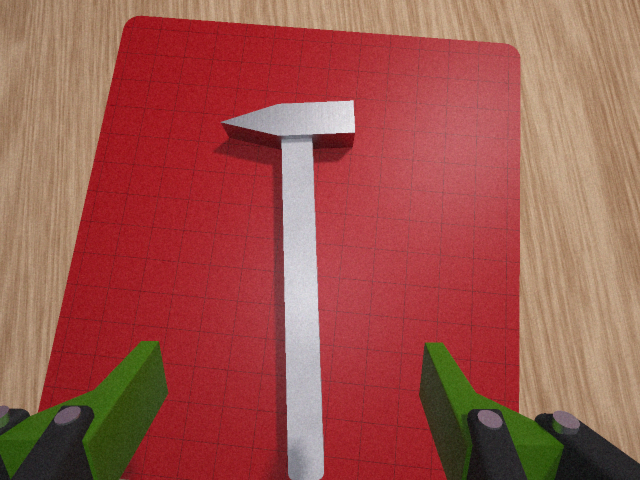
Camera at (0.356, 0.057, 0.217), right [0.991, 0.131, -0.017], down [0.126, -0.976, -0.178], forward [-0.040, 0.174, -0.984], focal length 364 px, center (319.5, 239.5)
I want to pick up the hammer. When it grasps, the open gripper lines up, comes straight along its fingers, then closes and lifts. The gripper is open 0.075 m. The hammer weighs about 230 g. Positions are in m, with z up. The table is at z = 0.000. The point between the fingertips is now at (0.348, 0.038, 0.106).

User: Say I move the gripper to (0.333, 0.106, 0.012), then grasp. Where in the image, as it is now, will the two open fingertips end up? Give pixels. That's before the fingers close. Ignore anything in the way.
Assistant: (234, 216) and (364, 216)

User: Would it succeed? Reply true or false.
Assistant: true

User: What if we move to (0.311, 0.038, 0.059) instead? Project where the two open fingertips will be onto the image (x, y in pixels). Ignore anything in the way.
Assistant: (128, 337) and (304, 338)

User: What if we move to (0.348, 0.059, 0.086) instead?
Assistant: (201, 296) and (411, 297)
